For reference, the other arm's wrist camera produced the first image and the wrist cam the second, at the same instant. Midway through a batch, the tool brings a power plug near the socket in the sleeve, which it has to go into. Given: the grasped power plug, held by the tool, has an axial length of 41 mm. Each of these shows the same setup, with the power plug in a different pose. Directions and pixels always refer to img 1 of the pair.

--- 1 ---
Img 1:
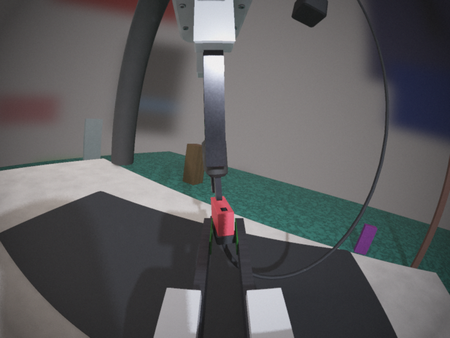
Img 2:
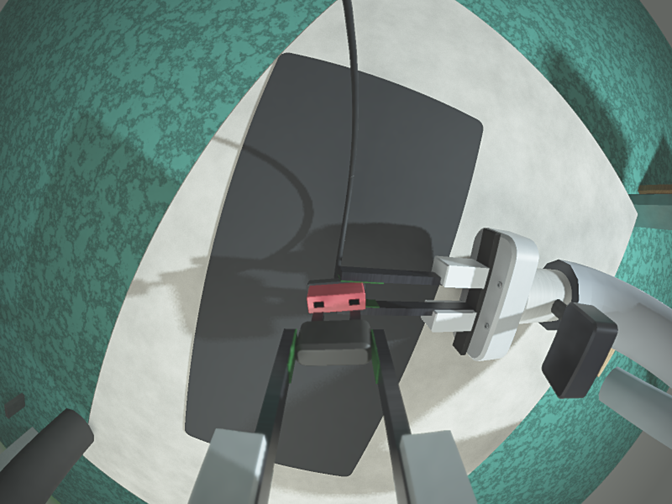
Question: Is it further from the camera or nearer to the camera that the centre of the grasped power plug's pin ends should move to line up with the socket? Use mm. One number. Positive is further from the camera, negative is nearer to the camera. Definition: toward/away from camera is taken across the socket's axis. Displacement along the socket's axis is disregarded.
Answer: 1

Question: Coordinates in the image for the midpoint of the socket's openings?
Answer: [221, 203]

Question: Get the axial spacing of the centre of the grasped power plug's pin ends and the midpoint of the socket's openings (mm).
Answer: 7 mm

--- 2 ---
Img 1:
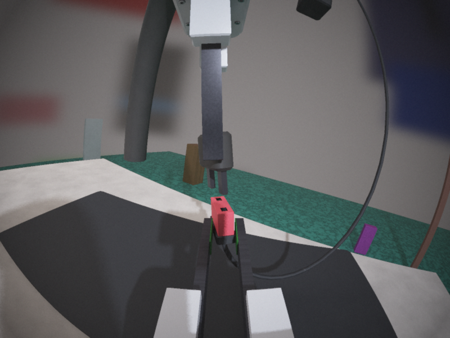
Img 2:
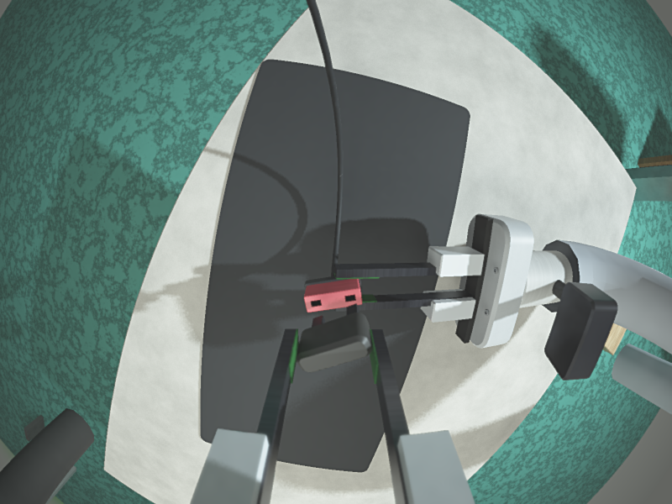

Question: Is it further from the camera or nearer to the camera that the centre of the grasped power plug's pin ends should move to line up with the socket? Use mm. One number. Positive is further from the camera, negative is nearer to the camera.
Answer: 2

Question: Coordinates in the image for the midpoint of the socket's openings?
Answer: [221, 203]

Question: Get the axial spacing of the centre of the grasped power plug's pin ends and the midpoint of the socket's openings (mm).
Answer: 11 mm

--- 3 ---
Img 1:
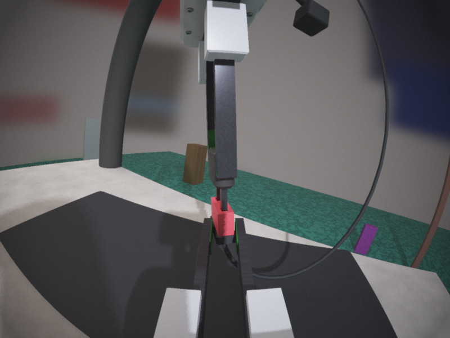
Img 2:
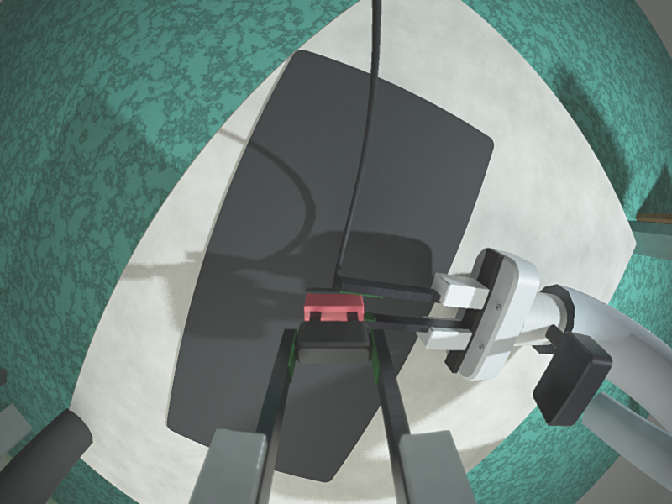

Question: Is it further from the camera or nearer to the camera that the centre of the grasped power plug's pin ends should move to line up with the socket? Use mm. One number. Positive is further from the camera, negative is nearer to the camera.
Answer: 0

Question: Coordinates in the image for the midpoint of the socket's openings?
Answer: [221, 203]

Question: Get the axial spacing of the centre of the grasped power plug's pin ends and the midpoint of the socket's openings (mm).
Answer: 0 mm
